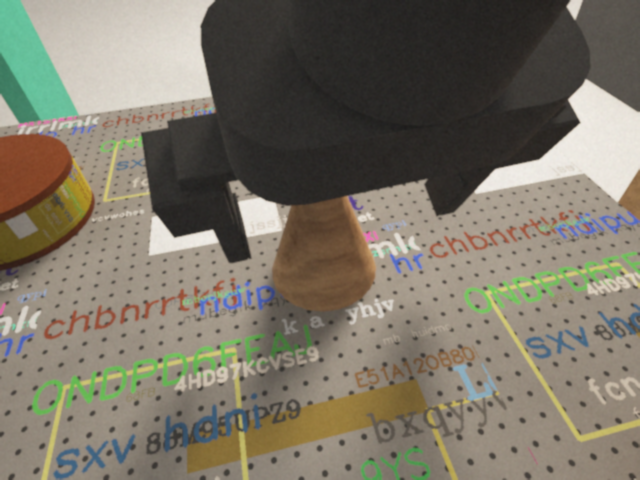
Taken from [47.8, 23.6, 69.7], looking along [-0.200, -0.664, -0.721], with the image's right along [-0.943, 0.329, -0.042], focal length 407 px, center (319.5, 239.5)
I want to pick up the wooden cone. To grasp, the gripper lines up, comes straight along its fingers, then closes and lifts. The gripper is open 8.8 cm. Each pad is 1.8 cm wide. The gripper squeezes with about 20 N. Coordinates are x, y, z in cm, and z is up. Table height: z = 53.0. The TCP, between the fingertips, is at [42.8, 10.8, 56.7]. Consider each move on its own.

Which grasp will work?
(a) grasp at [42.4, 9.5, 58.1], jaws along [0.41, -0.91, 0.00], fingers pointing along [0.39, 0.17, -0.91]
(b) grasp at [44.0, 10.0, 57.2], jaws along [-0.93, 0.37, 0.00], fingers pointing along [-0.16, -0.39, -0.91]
(b)

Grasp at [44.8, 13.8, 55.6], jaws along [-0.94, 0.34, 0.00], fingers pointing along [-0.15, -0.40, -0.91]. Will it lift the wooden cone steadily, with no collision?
No.

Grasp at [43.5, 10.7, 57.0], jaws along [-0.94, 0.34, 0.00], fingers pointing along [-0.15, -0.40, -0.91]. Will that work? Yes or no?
Yes

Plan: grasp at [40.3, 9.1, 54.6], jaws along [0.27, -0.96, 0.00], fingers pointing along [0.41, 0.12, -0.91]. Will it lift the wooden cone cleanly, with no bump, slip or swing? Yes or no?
No
